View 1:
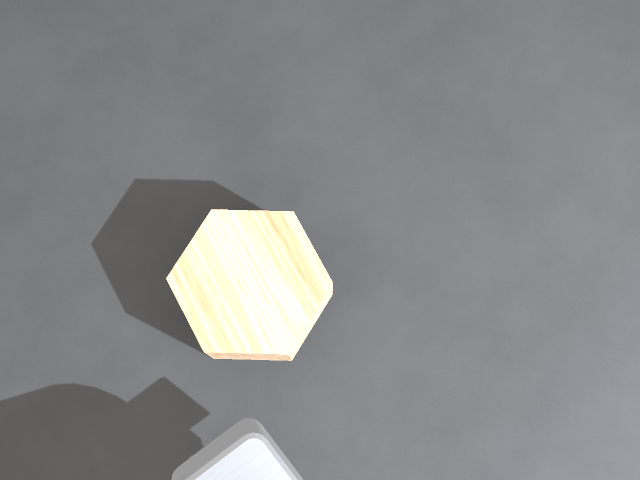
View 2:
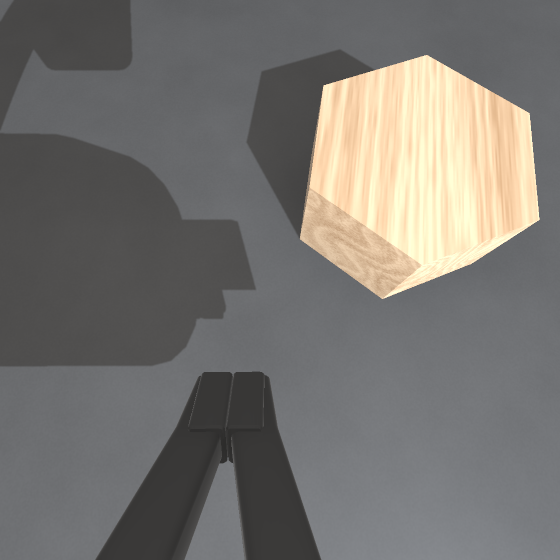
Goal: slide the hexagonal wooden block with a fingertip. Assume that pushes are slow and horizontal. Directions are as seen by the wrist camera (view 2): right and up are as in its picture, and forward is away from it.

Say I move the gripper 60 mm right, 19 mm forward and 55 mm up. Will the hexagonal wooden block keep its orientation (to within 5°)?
No.

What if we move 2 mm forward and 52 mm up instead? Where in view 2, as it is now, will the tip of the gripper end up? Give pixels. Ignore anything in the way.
(235, 200)
